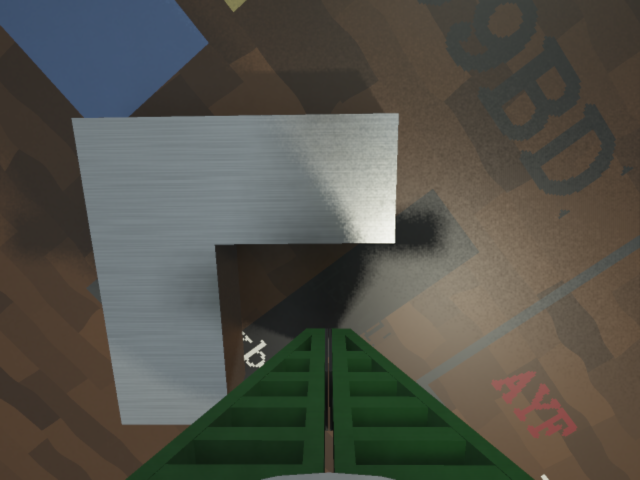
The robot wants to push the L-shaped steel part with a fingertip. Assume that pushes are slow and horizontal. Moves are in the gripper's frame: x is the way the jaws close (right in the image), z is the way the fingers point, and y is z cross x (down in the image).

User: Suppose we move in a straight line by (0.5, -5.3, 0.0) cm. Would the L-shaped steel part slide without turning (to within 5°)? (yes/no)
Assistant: no

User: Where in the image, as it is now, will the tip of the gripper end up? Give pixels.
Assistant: (350, 162)

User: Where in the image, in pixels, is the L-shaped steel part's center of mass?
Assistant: (218, 238)

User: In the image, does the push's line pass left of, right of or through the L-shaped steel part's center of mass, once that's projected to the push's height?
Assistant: Right of it
